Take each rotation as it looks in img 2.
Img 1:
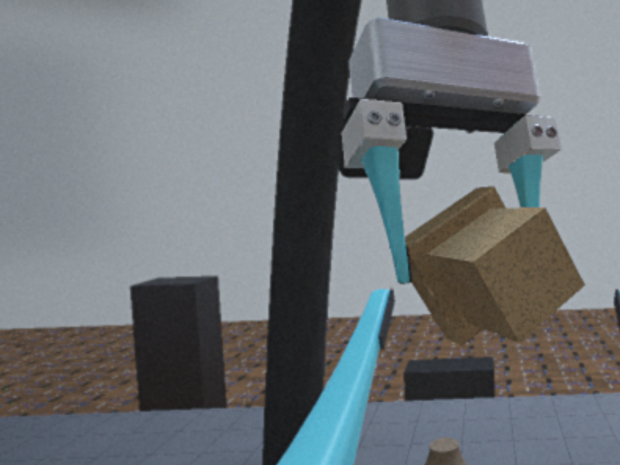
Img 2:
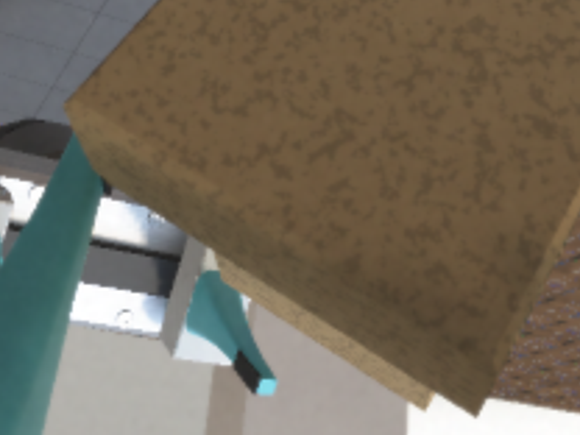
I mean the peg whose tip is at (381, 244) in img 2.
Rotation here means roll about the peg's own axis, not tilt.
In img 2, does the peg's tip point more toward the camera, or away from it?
away

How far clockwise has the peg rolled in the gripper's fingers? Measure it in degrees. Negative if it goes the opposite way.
32

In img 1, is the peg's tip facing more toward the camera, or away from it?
toward

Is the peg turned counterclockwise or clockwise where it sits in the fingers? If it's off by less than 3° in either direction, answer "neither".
clockwise
